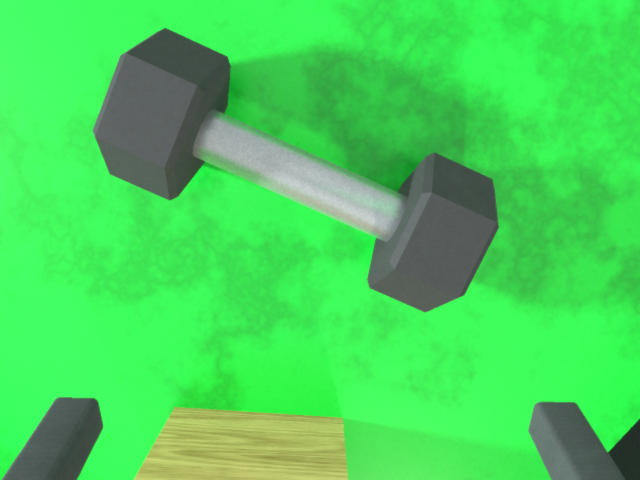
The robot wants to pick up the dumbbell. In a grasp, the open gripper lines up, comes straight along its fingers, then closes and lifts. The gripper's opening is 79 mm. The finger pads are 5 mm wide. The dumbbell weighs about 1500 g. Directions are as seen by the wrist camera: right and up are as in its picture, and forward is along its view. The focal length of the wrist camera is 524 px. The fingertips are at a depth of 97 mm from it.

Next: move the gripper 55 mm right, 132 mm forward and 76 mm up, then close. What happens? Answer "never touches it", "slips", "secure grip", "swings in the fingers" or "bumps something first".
never touches it

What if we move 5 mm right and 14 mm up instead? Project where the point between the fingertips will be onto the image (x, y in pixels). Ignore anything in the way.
(341, 339)

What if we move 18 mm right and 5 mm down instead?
(415, 443)

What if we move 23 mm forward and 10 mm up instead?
(317, 335)

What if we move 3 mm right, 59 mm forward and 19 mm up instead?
(328, 284)

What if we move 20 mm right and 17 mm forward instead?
(411, 389)

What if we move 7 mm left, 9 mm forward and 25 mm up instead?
(279, 274)

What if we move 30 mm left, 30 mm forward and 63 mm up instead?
(193, 114)
